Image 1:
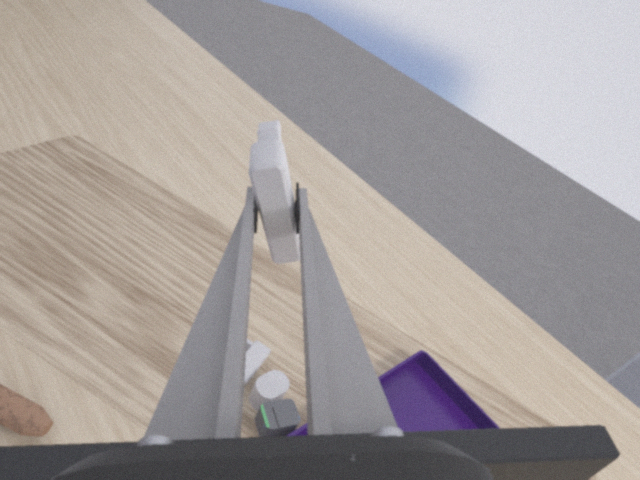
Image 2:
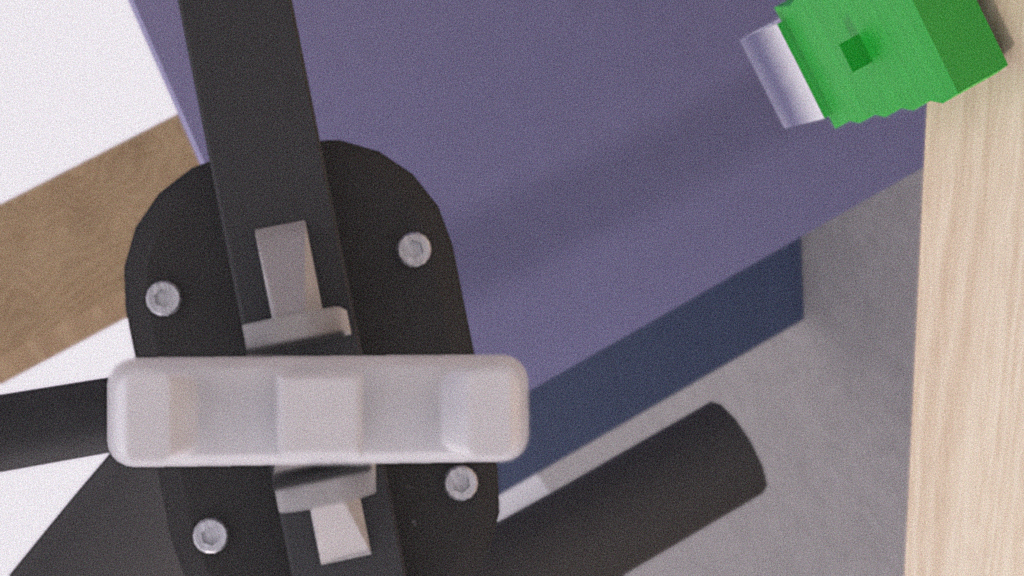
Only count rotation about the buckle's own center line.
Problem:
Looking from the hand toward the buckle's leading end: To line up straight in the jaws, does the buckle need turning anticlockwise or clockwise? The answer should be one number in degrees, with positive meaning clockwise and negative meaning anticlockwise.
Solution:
11
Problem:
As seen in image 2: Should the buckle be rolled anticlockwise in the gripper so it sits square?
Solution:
yes
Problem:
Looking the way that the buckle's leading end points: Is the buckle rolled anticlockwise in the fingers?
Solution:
yes
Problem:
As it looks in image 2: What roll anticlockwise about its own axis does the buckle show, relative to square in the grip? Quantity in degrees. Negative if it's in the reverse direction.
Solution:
-11
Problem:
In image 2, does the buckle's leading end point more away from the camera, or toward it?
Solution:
toward
